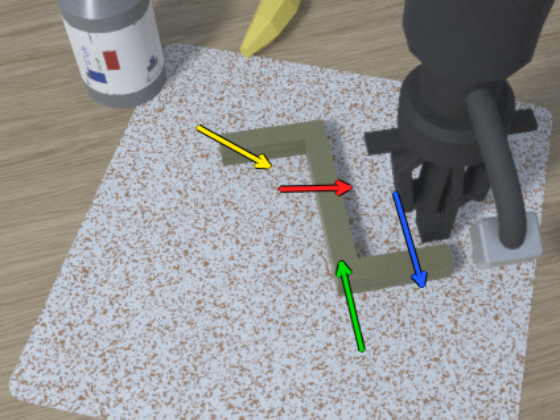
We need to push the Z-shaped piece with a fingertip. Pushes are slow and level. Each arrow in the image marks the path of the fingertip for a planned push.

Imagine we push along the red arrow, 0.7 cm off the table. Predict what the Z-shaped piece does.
It slides, and turns clockwise by about 10° (seen from above).
